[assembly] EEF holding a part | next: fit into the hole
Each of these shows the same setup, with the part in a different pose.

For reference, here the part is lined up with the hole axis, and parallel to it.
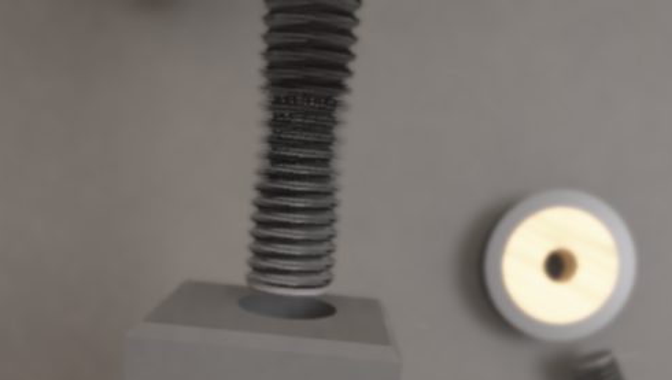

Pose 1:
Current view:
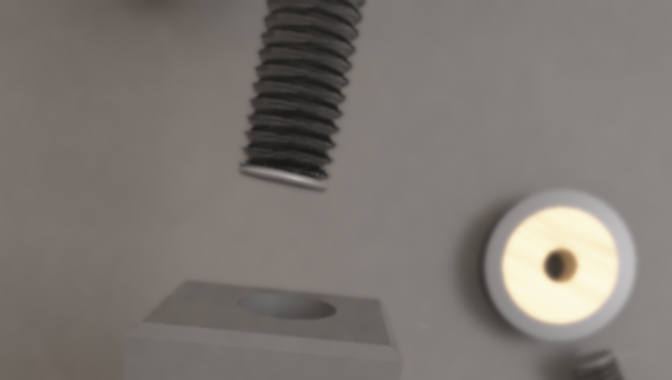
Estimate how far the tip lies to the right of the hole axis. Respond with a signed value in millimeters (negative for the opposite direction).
-1.9
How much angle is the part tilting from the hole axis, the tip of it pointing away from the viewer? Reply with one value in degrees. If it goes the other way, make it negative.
-7
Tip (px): [282, 182]

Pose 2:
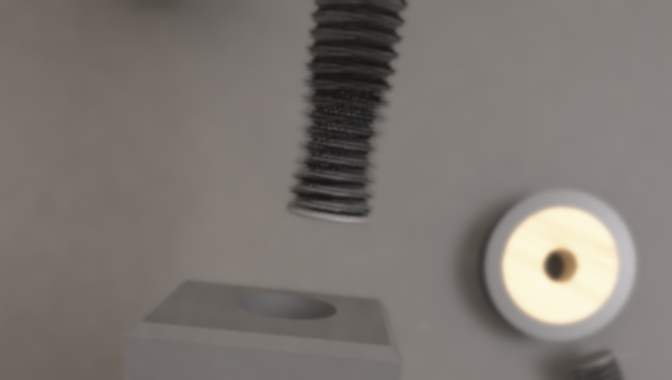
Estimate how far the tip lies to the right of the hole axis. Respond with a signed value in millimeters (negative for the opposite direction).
4.4
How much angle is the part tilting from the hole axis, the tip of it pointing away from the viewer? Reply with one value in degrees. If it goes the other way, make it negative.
0
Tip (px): [328, 216]

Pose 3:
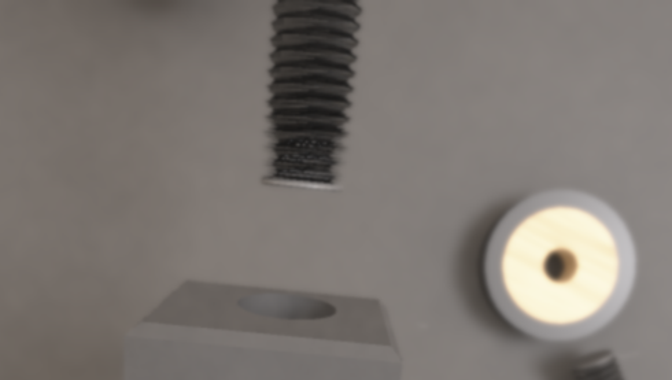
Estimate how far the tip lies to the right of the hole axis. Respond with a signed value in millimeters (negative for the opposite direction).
0.6
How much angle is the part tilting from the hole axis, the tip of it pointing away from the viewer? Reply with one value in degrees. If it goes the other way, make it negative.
-3
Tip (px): [301, 188]
